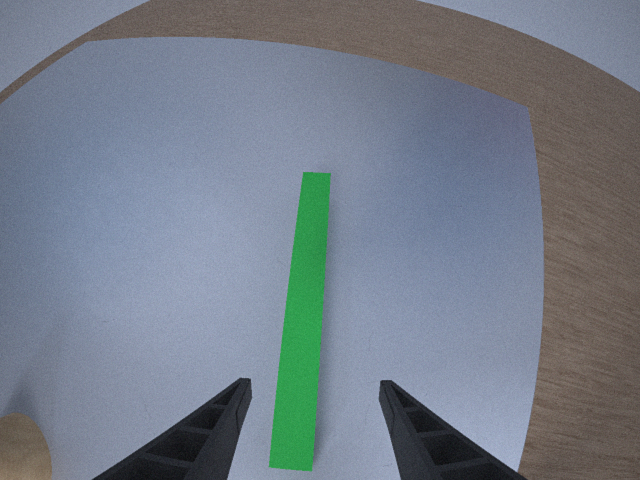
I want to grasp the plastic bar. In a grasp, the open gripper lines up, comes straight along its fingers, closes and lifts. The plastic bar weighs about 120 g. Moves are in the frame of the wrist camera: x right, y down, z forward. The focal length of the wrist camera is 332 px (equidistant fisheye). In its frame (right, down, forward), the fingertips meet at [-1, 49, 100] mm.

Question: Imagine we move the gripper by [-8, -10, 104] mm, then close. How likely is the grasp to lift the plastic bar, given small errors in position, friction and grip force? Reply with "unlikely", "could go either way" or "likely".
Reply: unlikely

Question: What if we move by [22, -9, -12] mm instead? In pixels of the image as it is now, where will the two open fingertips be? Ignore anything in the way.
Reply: [319, 381] and [458, 374]
